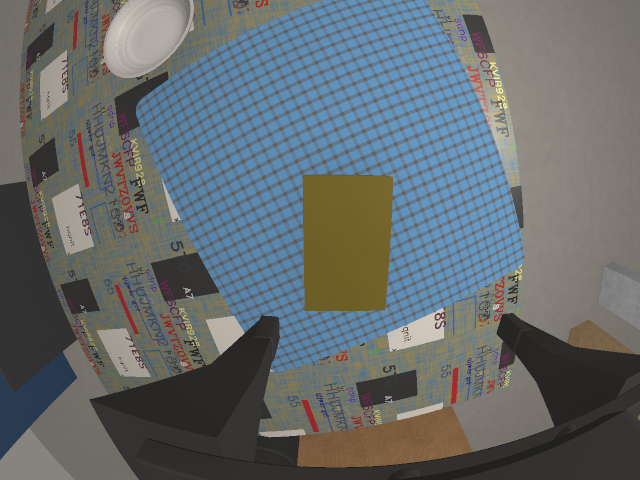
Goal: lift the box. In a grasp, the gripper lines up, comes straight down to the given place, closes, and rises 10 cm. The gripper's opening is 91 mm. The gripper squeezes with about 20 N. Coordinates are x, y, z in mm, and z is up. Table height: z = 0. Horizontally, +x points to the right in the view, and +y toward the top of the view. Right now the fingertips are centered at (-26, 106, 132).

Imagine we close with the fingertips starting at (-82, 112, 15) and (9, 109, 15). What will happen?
It's held firmly, and lifts cleanly.
